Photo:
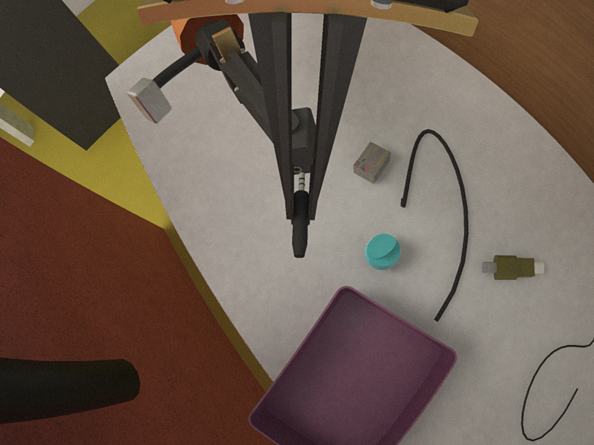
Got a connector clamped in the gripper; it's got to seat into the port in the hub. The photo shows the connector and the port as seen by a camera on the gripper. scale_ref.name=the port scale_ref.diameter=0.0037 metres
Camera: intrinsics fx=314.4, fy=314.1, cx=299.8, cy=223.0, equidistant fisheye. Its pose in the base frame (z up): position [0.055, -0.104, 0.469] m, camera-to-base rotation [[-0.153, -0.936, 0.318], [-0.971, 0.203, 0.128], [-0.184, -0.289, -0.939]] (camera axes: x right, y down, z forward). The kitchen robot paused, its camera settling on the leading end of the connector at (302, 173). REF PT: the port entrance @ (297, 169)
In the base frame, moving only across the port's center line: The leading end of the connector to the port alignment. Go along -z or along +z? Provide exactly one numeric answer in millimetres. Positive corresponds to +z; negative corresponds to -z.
-10.3
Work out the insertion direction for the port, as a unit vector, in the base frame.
[0.97, -0.15, -0.18]
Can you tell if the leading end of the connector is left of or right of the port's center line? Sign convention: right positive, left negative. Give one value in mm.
3.1
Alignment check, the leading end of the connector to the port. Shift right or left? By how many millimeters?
Left, 3.1 mm
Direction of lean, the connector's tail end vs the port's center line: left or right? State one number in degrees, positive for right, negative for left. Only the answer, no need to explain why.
0
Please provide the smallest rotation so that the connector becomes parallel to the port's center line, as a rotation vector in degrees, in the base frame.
[0, 0, 0]
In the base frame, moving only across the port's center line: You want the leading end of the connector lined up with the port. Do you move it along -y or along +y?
+y
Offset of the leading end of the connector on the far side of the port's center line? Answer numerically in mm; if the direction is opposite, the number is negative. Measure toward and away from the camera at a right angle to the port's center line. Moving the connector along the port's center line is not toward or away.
-11.4
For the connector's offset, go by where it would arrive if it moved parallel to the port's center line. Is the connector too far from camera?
No
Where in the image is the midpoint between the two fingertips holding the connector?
(300, 211)
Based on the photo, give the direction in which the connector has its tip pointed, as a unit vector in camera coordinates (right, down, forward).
[0.03, -0.89, 0.46]
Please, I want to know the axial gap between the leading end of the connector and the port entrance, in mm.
11.3 mm
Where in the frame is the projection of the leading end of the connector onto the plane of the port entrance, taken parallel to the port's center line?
(302, 158)
